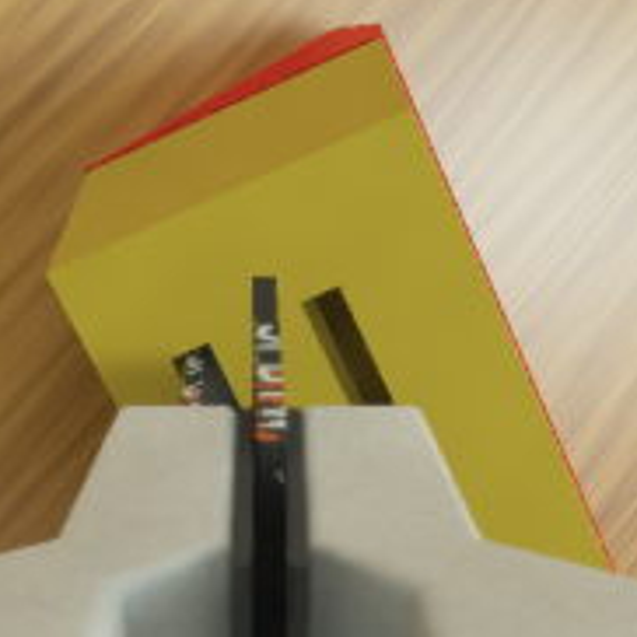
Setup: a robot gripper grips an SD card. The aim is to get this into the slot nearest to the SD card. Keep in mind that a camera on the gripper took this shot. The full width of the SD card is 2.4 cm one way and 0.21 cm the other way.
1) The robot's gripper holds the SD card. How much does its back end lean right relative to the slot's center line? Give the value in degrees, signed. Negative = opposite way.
0.6
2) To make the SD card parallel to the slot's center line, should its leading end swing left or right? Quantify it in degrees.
right, 0.6°
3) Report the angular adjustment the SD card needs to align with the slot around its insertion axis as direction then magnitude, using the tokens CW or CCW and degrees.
CCW 24.7
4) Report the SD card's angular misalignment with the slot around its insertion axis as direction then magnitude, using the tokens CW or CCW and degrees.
CW 24.7
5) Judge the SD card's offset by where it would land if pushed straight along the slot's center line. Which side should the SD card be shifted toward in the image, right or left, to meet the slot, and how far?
Right, 10.2 mm
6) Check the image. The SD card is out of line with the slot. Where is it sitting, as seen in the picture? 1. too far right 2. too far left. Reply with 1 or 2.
2
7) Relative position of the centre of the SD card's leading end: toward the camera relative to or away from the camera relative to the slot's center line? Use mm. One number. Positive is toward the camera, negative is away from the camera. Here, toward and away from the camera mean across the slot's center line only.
7.8
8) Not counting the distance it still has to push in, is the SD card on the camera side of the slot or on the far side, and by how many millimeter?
On the camera side, 7.8 mm.
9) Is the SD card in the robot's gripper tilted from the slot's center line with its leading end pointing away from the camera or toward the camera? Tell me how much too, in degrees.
toward, 2.6°
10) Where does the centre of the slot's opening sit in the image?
(372, 406)
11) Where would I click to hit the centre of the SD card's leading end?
(264, 401)
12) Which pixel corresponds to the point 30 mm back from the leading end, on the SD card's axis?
(270, 572)
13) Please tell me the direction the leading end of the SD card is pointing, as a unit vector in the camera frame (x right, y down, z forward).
[-0.02, -0.40, 0.92]
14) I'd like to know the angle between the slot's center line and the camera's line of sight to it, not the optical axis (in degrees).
22.6°
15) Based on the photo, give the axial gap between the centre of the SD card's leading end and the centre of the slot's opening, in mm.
15.4 mm
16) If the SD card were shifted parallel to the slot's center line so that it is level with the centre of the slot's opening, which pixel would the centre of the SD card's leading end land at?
(264, 342)
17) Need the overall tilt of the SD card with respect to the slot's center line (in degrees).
2.6°
